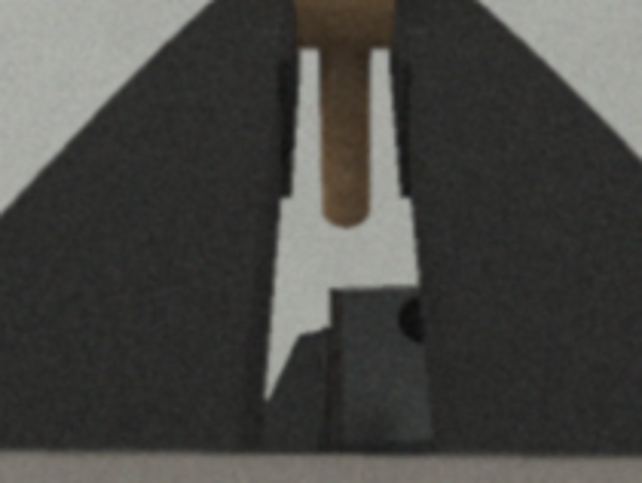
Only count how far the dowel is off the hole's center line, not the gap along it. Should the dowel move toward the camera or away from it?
away
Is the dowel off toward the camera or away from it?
toward
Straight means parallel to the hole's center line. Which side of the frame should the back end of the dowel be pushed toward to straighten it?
Left
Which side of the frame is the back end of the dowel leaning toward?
Right
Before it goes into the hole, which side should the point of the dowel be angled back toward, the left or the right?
It should be angled back toward the right.
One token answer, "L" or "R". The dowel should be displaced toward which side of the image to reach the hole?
R
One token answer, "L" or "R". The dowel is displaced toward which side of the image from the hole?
L
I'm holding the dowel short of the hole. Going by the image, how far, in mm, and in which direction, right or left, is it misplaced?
10 mm, left
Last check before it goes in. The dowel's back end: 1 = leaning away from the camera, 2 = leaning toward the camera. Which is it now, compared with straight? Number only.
1
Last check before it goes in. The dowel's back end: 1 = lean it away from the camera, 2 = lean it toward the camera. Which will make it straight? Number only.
2
